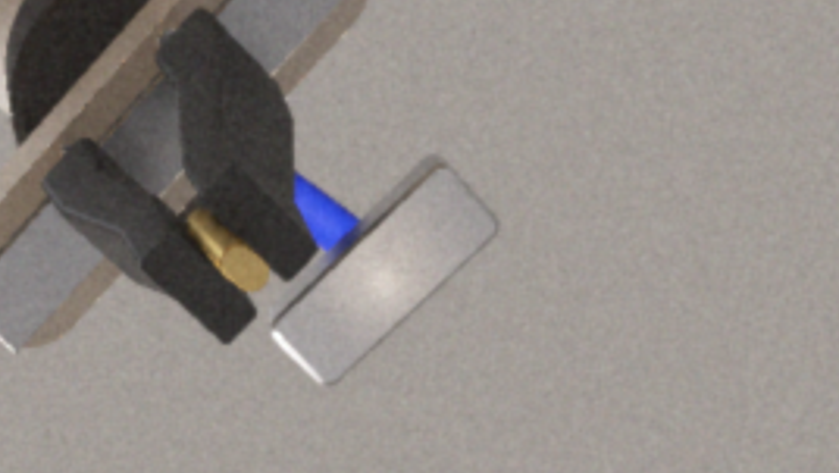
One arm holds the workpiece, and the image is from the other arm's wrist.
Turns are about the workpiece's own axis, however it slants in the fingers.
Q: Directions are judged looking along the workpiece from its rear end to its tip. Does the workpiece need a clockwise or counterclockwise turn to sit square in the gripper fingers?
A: counterclockwise
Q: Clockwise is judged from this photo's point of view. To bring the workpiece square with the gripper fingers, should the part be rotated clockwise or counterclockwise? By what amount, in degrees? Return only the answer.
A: 5° clockwise
